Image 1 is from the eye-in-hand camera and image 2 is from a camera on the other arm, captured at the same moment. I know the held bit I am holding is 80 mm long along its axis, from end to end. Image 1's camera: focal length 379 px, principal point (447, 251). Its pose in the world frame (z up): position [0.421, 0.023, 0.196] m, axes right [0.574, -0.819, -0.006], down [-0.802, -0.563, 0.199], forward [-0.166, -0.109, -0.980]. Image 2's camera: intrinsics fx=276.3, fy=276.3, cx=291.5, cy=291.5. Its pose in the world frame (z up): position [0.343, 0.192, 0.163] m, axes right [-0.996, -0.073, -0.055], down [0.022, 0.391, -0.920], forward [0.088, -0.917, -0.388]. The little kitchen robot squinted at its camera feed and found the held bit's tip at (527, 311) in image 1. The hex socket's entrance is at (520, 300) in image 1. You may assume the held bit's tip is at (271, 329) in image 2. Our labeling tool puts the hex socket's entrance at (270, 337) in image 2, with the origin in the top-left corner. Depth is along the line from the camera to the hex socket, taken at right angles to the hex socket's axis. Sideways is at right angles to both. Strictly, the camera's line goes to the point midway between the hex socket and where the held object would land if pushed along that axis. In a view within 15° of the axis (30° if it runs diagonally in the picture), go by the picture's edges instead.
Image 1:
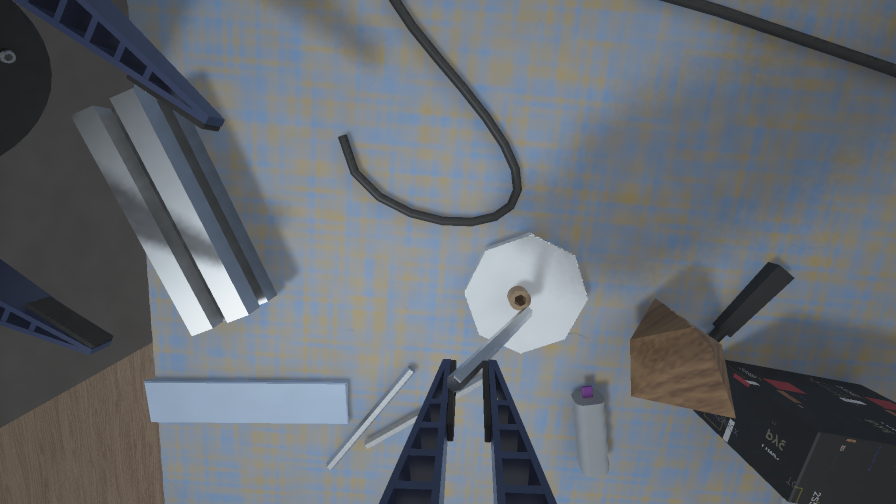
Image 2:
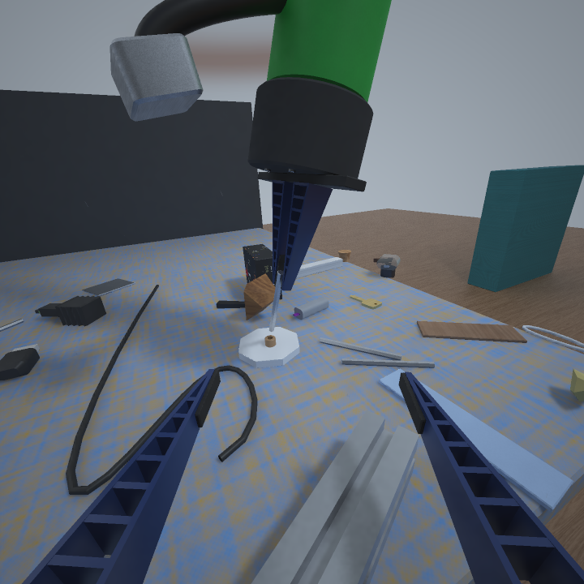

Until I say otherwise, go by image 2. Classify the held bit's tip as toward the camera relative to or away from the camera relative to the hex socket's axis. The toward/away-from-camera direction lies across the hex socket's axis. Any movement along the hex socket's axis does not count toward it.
away
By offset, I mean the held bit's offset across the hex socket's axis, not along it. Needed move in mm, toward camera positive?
4 mm
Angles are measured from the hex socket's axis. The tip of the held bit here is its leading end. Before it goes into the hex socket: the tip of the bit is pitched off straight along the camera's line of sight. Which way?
Away from the lens
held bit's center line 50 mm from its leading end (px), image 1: (490, 348)
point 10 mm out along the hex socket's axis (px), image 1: (524, 307)
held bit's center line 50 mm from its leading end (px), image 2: (276, 297)
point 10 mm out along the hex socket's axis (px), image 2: (269, 329)
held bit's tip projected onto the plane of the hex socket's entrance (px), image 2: (272, 335)
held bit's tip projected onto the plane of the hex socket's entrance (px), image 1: (524, 307)
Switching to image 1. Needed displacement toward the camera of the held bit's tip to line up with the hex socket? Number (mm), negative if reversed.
4
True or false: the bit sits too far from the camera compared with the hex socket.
True
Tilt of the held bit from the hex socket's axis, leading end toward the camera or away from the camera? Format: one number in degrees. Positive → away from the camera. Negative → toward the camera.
16.7
